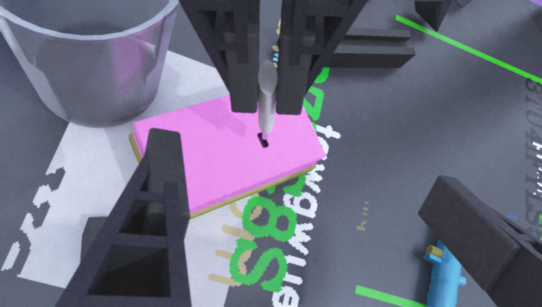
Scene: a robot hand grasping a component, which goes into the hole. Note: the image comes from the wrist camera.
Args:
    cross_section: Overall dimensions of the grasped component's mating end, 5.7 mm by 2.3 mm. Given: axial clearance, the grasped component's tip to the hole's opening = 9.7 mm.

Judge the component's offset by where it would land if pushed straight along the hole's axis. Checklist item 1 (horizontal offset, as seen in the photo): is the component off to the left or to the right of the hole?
Left
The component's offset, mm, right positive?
-1.9 mm
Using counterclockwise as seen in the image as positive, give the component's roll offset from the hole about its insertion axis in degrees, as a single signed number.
-25
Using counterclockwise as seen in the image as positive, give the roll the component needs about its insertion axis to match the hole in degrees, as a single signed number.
25
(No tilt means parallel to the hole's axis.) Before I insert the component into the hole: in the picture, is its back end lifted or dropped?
Lifted
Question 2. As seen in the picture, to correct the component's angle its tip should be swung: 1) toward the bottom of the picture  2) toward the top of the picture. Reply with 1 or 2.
2
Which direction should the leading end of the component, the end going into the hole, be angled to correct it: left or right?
left
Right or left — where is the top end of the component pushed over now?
It is pushed over to the left.
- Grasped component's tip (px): x=265, y=132
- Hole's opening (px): x=262, y=140
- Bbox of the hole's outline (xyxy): [257, 132, 268, 148]
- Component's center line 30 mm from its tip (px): x=267, y=83
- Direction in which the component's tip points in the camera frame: [-0.03, 0.43, 0.90]
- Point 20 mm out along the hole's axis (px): x=279, y=120
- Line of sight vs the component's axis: 29°
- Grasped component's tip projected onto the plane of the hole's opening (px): x=258, y=141
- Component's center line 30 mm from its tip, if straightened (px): x=294, y=96
